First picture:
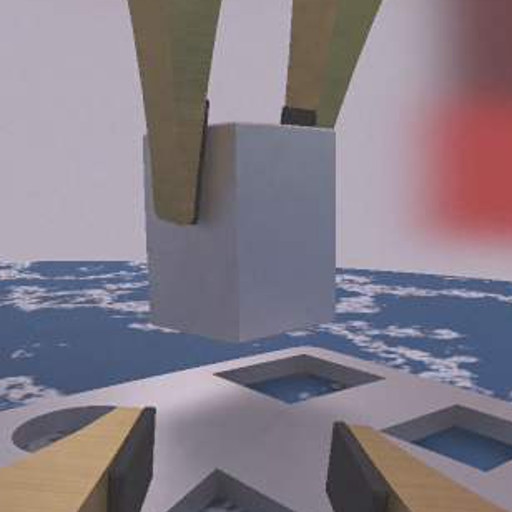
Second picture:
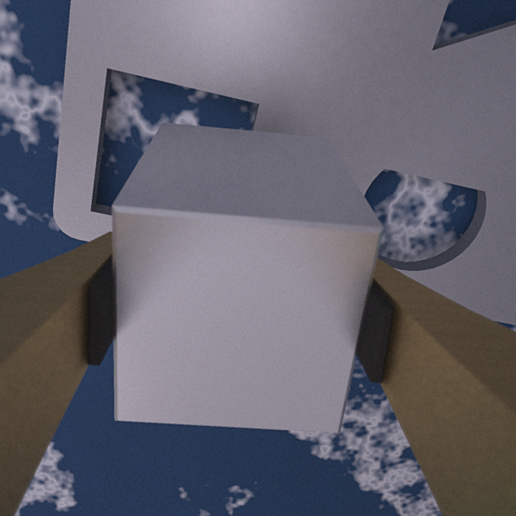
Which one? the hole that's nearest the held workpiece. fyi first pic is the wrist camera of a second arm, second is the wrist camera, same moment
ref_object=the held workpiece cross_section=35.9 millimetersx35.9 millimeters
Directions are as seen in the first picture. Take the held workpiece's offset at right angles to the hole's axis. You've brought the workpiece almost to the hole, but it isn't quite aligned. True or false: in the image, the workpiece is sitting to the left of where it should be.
True
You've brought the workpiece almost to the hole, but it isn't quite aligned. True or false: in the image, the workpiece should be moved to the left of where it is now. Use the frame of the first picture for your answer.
False
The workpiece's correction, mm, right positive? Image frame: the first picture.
16 mm
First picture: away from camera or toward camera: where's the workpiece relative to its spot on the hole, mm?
toward camera, 9 mm
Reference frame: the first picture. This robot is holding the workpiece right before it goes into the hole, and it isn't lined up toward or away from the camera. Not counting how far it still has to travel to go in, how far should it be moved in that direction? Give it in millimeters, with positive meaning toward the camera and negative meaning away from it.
-9 mm
